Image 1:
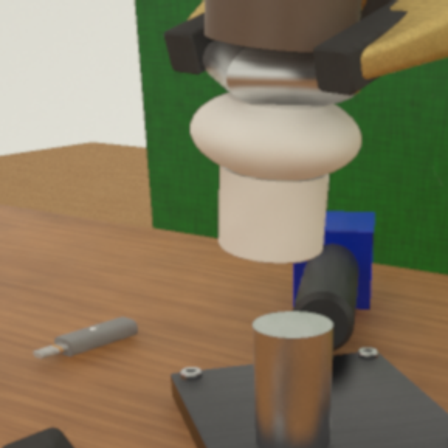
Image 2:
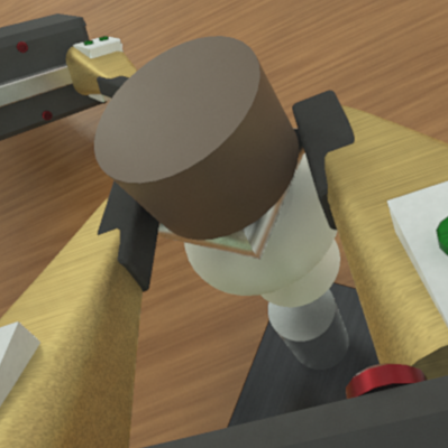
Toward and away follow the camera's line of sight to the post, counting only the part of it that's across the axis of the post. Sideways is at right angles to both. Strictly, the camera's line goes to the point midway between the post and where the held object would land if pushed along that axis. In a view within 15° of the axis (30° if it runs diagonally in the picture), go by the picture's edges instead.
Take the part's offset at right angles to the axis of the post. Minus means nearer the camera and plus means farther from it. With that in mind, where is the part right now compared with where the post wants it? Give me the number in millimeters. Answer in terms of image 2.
+3.1 mm
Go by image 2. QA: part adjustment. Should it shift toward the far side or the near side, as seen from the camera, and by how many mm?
Near side, 3.1 mm
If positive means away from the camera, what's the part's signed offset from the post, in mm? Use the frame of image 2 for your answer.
+3.1 mm
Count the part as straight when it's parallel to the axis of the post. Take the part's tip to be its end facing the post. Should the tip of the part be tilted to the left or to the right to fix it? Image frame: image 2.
The tip should be tilted to the left.
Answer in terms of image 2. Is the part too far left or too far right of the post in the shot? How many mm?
Right, 4.0 mm
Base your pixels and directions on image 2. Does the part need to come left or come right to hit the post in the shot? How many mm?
Left, 4.0 mm
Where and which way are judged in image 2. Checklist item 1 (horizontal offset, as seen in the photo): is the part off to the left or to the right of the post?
Right
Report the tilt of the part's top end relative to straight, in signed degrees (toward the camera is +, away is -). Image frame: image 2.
-3°
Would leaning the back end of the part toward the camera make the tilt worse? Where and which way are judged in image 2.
No
